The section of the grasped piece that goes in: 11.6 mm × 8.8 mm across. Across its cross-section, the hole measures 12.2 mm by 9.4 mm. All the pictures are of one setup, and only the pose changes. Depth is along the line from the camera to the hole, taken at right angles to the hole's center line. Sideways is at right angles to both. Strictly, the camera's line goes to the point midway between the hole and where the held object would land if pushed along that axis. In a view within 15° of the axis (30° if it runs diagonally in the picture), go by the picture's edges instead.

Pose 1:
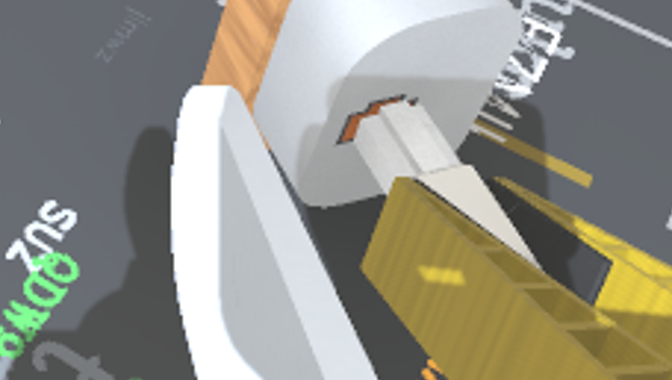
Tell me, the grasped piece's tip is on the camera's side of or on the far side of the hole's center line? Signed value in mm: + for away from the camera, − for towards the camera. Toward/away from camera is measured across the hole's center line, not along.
1.0
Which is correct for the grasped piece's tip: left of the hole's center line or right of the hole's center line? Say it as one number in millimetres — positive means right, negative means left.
1.3
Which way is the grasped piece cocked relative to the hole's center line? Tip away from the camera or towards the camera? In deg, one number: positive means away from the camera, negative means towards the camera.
3
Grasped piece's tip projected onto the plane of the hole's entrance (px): [384, 119]

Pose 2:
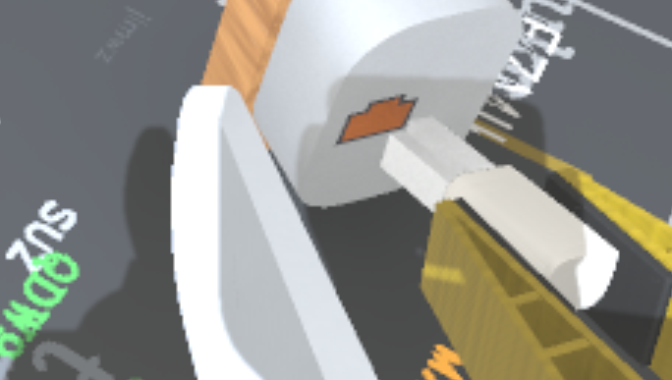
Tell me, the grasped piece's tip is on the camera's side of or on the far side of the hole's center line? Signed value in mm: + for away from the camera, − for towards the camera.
-3.8
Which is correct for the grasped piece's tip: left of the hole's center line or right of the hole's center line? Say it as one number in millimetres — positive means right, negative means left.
2.7
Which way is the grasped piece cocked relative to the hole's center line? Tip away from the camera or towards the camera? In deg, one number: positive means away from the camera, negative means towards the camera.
11
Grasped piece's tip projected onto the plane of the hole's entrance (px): [384, 105]

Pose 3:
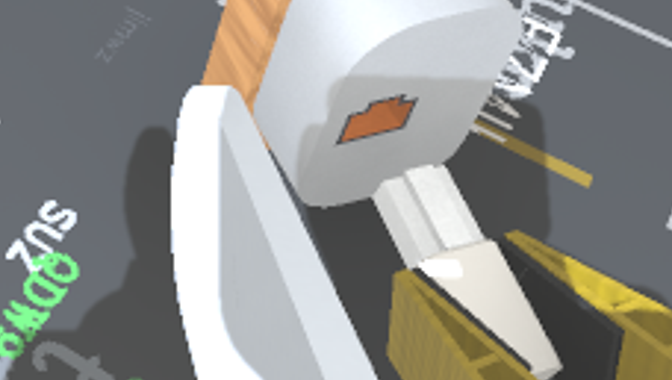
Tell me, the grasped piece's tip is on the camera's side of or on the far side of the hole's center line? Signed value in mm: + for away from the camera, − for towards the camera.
2.4
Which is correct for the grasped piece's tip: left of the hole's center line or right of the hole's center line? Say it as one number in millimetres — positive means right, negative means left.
-1.2
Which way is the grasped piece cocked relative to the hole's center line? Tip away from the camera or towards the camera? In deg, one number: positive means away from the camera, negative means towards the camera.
-7
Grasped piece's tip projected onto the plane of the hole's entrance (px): [374, 130]

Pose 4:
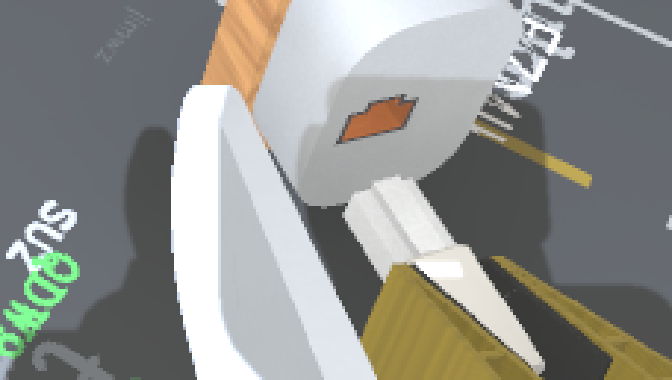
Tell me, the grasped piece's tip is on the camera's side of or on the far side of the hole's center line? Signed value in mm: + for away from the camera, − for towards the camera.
0.5
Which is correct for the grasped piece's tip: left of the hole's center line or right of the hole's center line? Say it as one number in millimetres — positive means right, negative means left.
-7.0
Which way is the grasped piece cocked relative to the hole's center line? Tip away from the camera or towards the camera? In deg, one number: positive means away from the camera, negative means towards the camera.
-1
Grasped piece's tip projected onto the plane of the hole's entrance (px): [342, 142]

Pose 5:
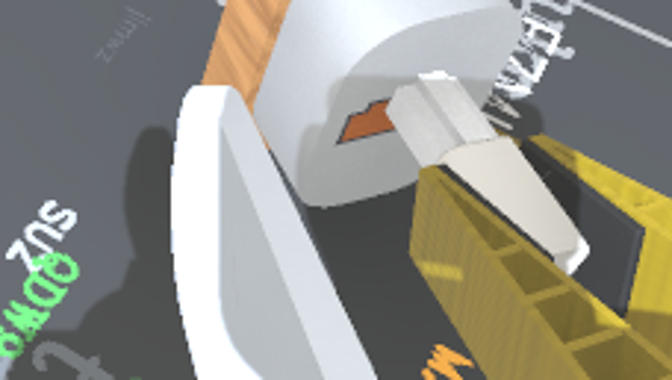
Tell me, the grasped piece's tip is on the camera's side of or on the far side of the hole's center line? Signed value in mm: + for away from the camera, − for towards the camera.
-1.6
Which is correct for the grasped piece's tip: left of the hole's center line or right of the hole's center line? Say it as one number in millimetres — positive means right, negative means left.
8.7
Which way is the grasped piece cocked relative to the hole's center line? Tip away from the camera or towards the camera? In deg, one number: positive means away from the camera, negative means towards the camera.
0
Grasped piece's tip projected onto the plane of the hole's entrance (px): [418, 91]

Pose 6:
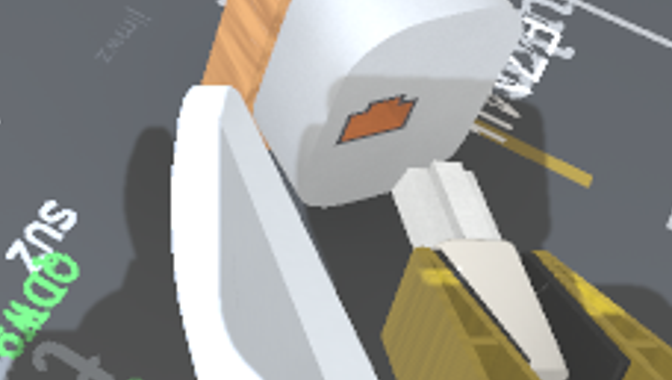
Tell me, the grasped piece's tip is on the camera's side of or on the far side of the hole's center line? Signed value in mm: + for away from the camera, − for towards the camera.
-4.0
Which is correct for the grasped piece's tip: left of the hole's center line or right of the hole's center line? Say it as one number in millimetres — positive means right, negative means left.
2.1
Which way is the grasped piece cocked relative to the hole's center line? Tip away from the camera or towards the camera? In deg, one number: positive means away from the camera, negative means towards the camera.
7
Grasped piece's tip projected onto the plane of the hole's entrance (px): [381, 106]

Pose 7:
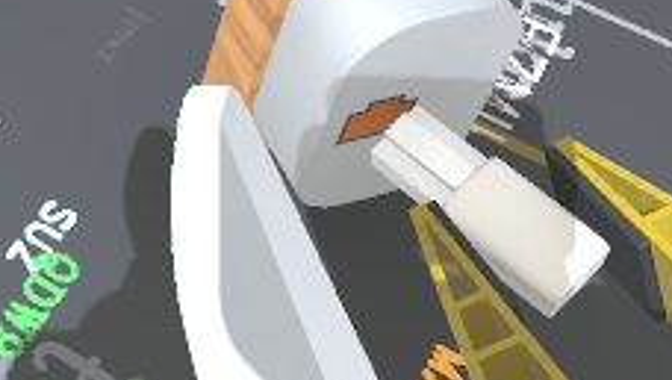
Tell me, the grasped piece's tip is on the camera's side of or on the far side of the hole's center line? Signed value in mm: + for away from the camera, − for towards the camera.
-1.6
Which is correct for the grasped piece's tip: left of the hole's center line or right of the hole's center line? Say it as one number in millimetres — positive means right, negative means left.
1.1
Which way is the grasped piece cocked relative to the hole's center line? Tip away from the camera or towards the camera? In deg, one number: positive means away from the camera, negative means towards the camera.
-12
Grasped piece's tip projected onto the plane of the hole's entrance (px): [380, 114]

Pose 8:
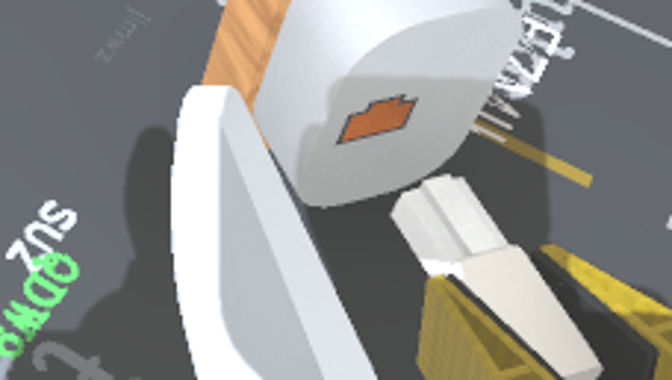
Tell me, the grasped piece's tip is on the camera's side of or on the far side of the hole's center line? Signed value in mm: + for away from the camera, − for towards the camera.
0.0
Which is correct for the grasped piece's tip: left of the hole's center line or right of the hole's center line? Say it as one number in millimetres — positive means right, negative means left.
0.0
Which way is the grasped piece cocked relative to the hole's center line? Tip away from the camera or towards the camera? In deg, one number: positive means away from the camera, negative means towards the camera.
0
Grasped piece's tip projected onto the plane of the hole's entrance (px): [376, 121]
